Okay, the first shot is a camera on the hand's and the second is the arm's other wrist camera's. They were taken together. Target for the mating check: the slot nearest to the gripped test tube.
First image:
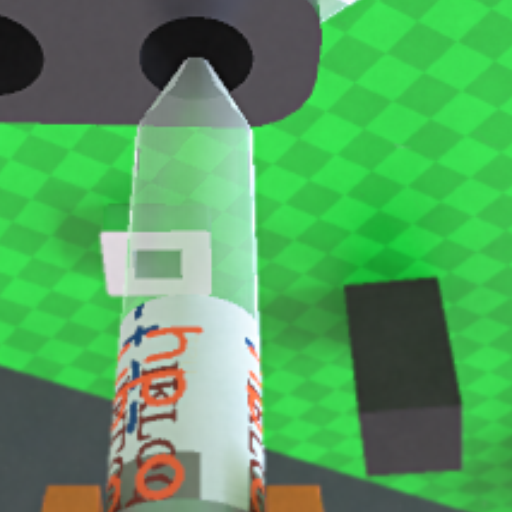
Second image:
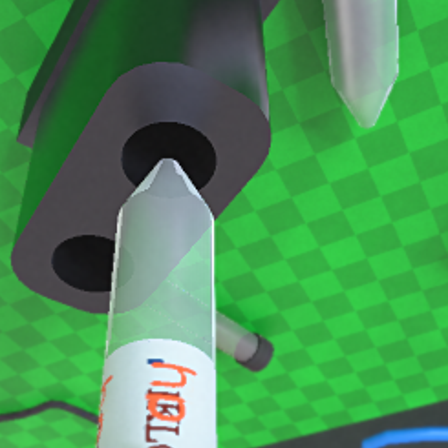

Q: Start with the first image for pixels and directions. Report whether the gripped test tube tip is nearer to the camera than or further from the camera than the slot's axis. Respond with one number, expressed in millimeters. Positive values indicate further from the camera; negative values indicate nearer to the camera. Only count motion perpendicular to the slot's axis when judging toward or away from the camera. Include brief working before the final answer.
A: The first image: tip at (196, 66), slot at (196, 59)
The second image: tip at (168, 167), slot at (168, 161)
Let g be the gap along the axis, d the offset away from the first image's camera, and s the offset to the right in the first image
s ≈ 0.0 mm
In the first image it looks 1.1 mm out along the axis: 0.68 g + 0.73 d = 1.1
In the second image it looks -0.1 mm across the axis (right is positive): 0.88 d + 0.47 s = -0.1
Solving: g = 1.7 mm, d = -0.1 mm
Final answer: -0.1
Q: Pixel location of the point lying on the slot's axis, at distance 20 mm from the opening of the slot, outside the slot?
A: (194, 155)
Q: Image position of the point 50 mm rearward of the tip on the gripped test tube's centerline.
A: (189, 355)
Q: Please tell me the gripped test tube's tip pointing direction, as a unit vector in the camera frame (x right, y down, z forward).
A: [0.01, -0.66, 0.75]
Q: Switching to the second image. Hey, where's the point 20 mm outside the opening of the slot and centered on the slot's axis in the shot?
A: (165, 237)
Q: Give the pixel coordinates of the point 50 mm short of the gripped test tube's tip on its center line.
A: (158, 388)
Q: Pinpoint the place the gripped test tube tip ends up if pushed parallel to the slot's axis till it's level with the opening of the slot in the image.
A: (168, 161)
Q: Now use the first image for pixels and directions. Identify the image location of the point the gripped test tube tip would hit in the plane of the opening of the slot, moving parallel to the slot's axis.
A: (196, 59)
